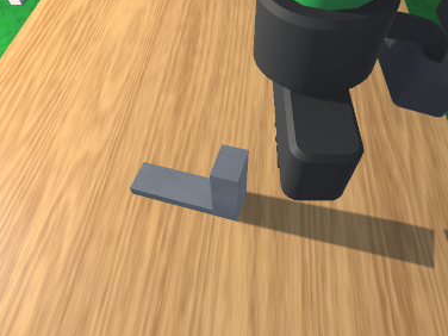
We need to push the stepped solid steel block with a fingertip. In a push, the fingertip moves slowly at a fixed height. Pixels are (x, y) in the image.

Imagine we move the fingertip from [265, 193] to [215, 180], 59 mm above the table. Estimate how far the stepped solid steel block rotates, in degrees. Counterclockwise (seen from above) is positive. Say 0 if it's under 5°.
-14

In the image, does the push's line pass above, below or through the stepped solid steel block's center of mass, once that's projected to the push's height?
Below it

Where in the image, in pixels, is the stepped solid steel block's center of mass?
[209, 186]
